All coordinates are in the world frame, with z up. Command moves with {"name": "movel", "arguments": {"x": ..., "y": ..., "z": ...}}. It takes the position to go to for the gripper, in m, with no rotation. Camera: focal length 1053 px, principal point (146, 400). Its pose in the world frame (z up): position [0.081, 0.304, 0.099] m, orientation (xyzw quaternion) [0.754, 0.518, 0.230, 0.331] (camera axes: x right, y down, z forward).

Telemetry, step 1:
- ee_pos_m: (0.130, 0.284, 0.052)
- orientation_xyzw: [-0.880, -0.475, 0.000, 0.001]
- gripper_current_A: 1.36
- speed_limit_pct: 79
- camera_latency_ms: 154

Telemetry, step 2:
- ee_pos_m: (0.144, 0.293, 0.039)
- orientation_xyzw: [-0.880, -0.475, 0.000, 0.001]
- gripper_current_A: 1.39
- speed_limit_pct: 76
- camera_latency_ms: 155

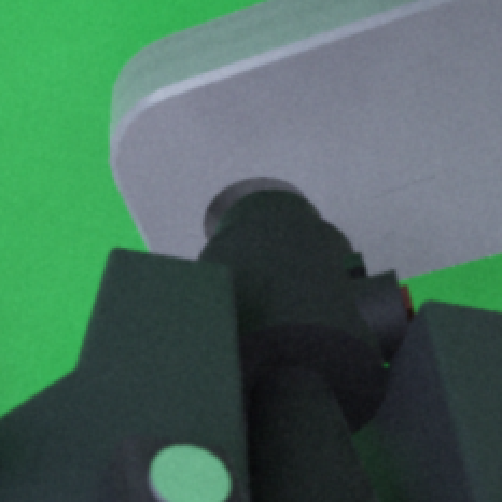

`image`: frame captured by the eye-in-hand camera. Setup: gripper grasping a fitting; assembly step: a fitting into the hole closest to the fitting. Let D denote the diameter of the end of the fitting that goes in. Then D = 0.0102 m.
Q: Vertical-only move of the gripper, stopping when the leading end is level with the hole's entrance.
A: {"name": "movel", "arguments": {"x": 0.144, "y": 0.293, "z": 0.028}}
